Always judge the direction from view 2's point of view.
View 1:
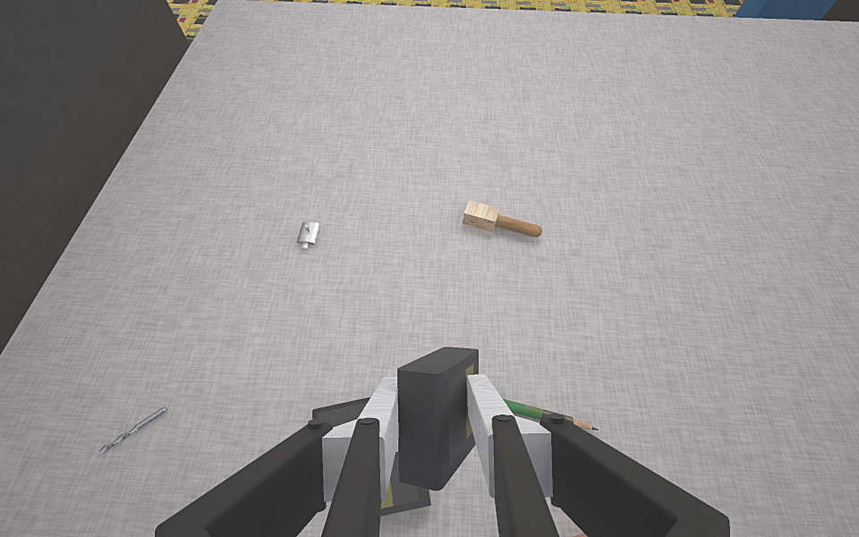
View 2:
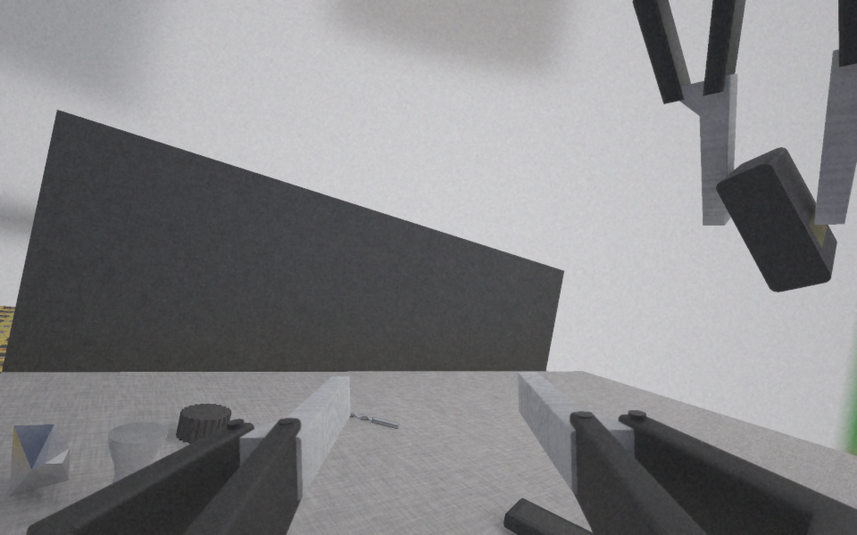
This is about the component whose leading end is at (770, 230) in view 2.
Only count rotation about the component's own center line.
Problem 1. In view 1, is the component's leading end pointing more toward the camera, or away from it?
away
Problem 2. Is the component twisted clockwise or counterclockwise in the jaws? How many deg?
24 deg counterclockwise
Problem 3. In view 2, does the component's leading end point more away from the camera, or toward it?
toward
